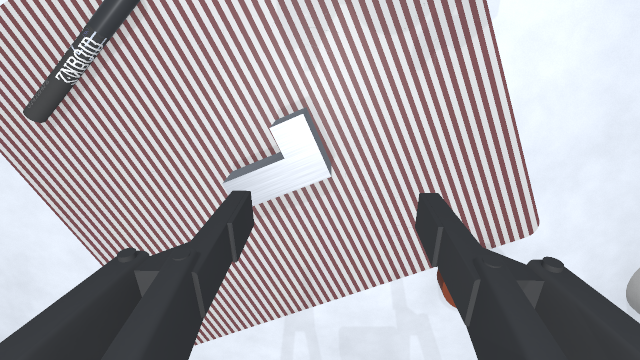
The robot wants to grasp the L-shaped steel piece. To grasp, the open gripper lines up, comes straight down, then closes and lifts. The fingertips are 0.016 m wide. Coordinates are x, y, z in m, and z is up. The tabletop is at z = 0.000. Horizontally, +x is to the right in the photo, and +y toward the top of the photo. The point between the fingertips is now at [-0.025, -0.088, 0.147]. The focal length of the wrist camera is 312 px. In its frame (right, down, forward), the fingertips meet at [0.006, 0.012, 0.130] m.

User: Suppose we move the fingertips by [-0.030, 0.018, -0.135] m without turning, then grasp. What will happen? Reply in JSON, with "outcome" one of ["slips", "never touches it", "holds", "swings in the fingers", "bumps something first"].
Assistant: {"outcome": "slips"}
